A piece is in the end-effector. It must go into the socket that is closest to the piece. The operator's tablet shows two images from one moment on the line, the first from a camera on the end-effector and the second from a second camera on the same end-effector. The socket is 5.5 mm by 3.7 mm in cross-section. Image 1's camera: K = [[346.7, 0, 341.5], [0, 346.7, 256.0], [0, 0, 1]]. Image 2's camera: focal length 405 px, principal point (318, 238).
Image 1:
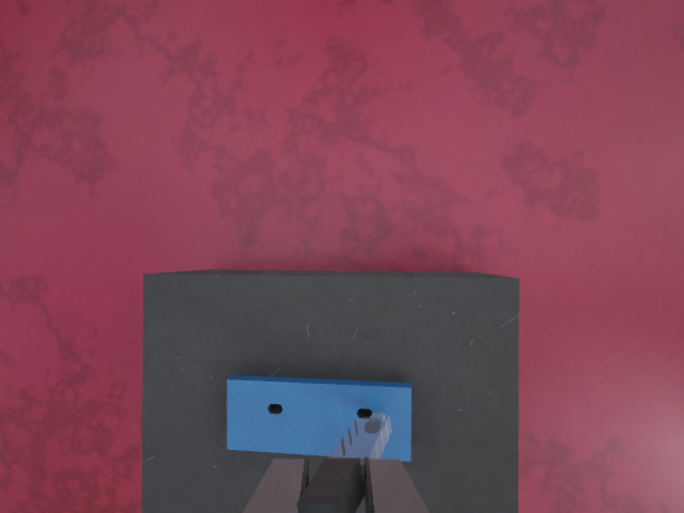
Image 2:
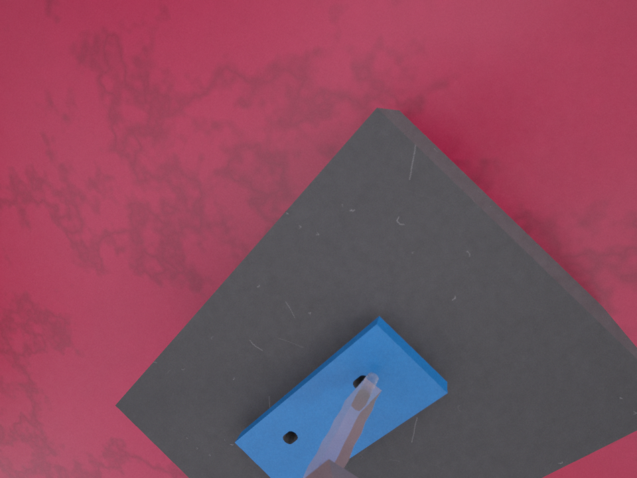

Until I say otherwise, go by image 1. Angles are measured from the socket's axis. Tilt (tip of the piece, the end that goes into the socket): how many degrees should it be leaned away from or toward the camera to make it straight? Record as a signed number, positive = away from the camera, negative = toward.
-2°
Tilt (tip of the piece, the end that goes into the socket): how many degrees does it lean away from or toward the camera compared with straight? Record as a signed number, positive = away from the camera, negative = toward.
2°
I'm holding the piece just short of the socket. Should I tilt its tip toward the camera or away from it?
Toward the camera.
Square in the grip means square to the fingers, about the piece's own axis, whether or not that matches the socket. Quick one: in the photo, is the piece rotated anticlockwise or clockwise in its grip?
It's rotated anticlockwise in its grip.
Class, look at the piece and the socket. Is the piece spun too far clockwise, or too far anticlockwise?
anticlockwise
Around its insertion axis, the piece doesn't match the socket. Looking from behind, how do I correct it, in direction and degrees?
Clockwise by 12°
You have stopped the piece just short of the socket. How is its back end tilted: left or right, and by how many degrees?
Left, 13°
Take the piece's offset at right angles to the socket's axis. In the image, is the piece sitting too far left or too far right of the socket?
Right
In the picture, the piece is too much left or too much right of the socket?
Too much right
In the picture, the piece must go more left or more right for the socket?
More left
